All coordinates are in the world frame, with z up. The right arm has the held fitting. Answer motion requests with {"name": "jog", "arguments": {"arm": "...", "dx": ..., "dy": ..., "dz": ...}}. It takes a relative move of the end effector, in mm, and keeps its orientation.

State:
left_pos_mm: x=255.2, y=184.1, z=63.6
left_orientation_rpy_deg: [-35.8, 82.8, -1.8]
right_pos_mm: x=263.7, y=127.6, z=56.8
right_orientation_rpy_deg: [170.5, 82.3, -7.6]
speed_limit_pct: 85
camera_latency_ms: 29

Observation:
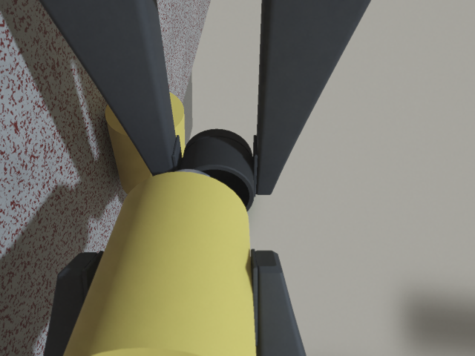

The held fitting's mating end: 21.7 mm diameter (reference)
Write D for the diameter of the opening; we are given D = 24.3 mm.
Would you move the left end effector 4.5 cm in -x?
{"name": "jog", "arguments": {"arm": "left", "dx": -45.0, "dy": 0.0, "dz": 0.0}}
